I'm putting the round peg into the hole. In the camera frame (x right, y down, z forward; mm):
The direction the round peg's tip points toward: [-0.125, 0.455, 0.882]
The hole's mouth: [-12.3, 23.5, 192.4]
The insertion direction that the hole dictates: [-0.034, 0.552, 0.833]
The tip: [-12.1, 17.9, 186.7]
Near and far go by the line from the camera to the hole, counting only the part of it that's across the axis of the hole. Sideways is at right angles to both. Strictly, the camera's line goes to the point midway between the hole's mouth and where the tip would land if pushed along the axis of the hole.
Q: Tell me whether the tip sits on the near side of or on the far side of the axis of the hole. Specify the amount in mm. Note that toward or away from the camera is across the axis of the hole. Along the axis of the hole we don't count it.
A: Far side, 1.5 mm

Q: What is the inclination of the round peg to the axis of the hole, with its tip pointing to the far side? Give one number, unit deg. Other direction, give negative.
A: 7

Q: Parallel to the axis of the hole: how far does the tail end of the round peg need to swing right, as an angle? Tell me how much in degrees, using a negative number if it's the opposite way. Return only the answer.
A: -5
